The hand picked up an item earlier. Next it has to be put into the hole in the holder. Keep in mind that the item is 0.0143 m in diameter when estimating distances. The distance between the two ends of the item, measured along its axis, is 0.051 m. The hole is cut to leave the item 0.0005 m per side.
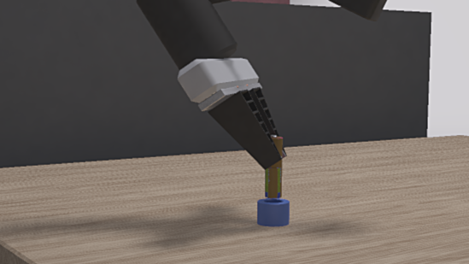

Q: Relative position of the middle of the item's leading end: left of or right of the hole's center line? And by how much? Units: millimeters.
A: Left, 0.2 mm
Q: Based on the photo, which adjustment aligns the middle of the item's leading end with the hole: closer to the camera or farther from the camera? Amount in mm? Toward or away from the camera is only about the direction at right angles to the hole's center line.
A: Hard to tell from this view: probably between 12.0 mm closer and 6.0 mm farther. A closer look or another angle would help.
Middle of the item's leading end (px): (273, 197)
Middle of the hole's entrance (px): (273, 201)
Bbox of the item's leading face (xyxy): [264, 195, 281, 198]
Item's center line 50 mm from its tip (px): (273, 137)
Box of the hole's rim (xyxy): [264, 199, 282, 202]
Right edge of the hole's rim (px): (282, 201)
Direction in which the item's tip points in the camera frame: [-0.01, 0.99, 0.12]
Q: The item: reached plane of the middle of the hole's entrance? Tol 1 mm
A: No
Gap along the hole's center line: 2.6 mm
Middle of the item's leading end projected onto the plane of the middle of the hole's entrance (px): (273, 200)
